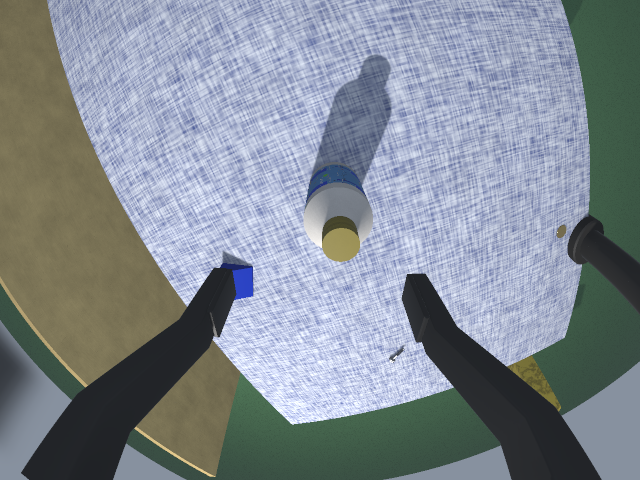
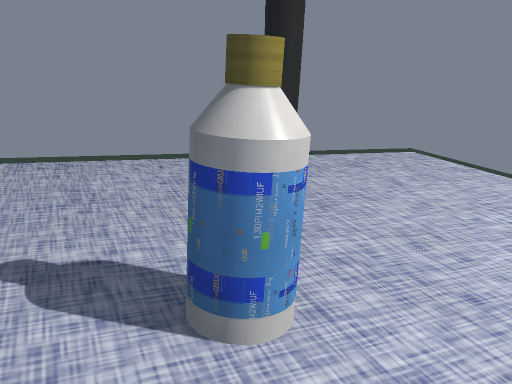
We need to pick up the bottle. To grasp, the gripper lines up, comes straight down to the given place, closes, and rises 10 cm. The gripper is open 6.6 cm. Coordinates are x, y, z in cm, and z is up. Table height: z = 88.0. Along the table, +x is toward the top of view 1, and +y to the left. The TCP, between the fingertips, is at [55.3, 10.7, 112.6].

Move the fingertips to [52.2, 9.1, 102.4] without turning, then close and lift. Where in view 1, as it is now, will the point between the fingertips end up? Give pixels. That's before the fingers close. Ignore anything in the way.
[343, 236]

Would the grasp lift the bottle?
Yes
